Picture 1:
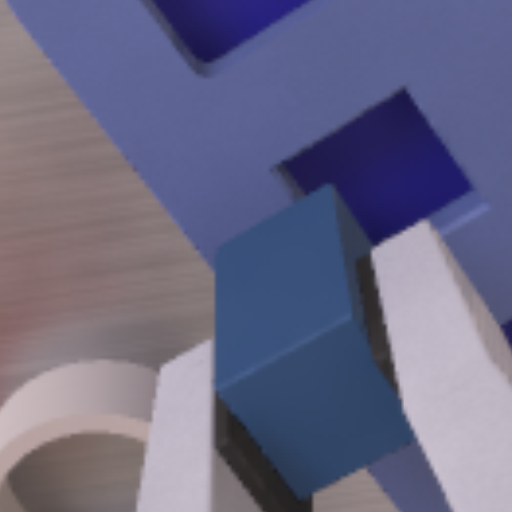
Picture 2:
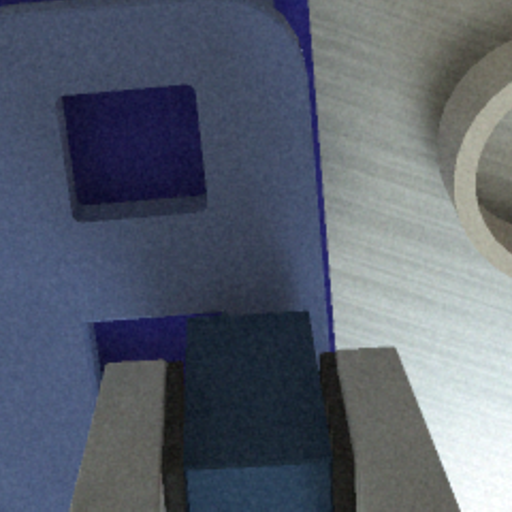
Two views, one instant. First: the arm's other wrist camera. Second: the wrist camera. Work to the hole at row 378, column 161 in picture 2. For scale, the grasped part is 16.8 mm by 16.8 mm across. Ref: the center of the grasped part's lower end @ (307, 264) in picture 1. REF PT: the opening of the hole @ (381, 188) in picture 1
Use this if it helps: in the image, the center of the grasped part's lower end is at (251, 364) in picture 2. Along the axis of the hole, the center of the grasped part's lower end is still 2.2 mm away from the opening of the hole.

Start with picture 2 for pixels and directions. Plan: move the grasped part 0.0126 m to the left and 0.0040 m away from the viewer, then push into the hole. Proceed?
Yes. It's already straight, so go ahead.
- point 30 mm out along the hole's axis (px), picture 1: (417, 319)
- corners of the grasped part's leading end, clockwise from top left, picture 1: (216, 246), (330, 180), (398, 282), (286, 344)
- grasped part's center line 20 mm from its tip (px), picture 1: (318, 354)
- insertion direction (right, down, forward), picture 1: [-0.02, -0.29, 0.96]
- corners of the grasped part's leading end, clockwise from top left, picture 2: (187, 316), (308, 309), (313, 412), (195, 418)
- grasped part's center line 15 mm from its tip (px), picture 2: (255, 435)
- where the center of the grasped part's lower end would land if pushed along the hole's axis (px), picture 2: (250, 355)
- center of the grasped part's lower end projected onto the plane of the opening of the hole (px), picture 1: (306, 255)
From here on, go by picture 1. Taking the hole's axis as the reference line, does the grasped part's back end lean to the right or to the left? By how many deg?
left, 1°
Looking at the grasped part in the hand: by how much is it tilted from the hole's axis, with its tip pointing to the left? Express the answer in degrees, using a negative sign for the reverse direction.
-1
